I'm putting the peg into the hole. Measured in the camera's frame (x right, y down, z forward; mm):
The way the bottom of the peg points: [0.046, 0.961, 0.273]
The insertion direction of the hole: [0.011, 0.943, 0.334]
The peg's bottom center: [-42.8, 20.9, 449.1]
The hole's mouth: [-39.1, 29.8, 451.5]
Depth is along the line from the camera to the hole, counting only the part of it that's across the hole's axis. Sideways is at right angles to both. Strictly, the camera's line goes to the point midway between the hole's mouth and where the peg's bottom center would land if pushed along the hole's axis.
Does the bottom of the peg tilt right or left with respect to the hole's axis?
right
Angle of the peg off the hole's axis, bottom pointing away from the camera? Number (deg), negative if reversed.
-4
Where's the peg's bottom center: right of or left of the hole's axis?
left
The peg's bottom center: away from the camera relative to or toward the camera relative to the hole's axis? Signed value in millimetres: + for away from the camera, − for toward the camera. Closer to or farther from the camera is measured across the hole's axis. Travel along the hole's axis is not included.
1.1
